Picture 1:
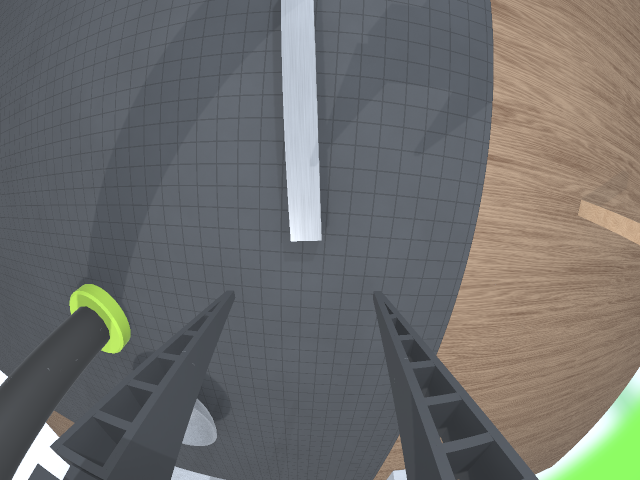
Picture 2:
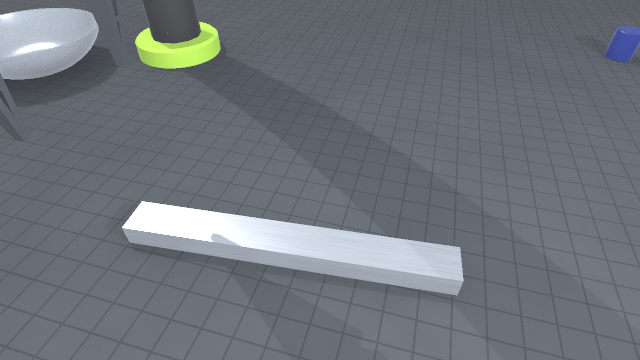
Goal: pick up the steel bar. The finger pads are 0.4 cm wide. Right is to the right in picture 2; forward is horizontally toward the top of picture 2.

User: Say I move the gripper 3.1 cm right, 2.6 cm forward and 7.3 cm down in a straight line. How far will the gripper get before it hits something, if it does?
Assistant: All the way
